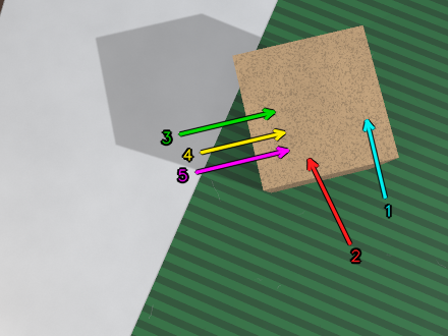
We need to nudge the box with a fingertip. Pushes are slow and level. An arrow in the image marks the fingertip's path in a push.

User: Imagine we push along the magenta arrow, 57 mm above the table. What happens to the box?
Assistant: It slides, and turns counterclockwise by about 20° (seen from above).

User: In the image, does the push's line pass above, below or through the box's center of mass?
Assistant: Below it

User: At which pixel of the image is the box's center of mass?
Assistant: (311, 120)

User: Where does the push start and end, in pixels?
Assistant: From (197, 172) to (287, 150)
